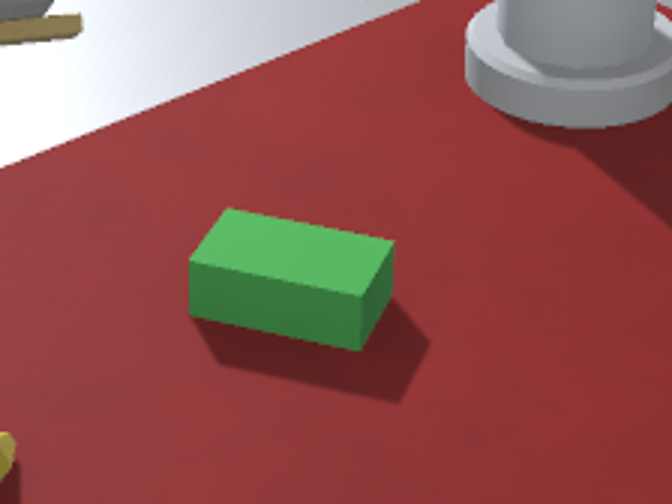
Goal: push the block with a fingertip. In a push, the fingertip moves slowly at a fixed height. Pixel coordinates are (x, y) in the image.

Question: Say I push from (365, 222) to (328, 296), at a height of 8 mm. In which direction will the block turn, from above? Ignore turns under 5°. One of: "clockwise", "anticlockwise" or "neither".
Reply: clockwise
